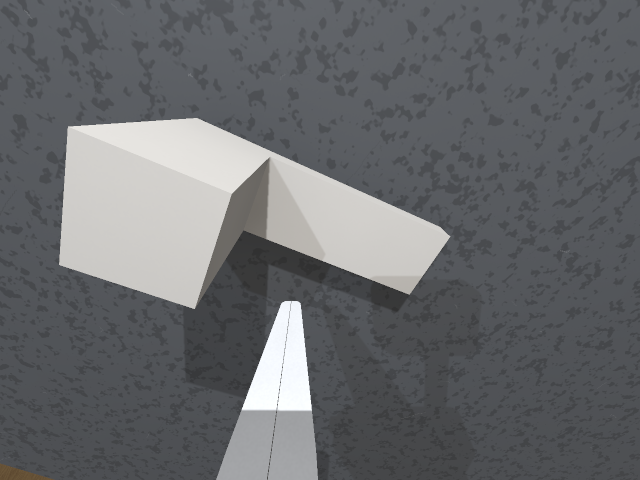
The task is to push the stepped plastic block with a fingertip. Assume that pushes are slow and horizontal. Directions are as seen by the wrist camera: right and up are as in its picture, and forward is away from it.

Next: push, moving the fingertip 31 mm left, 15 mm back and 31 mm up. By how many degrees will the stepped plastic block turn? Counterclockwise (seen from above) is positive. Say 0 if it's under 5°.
-18

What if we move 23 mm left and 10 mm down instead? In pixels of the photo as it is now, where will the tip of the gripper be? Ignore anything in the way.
(237, 328)

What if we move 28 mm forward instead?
(296, 292)

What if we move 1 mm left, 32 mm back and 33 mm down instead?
(276, 433)

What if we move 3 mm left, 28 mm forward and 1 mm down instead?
(290, 293)

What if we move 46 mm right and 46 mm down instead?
(400, 412)

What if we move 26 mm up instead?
(291, 241)
